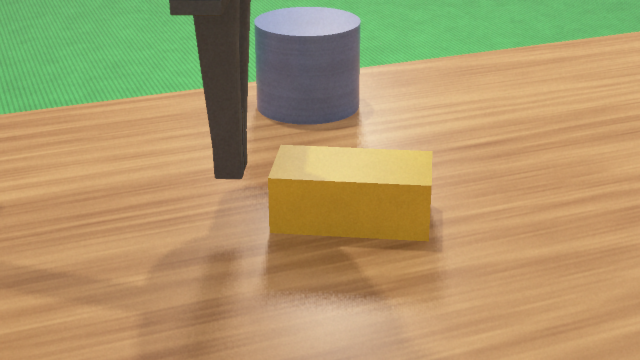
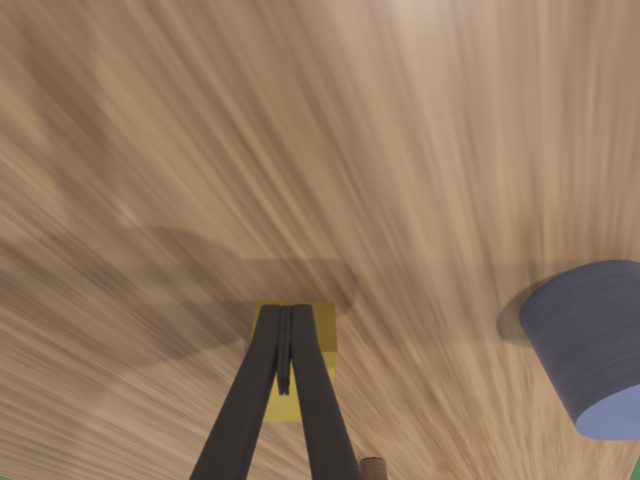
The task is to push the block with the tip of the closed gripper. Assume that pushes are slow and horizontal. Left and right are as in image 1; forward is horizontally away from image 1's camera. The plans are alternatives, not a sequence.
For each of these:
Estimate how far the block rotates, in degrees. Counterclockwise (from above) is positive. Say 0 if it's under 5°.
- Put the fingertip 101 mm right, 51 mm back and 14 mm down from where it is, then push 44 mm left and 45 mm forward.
33
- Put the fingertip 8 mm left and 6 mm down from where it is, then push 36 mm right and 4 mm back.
0
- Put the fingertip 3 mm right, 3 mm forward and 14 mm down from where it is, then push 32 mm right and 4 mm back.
0
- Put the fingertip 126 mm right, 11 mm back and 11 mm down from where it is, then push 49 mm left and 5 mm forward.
0
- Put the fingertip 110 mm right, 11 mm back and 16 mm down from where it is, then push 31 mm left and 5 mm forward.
0
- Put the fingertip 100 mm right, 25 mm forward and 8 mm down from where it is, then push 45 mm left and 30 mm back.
-39
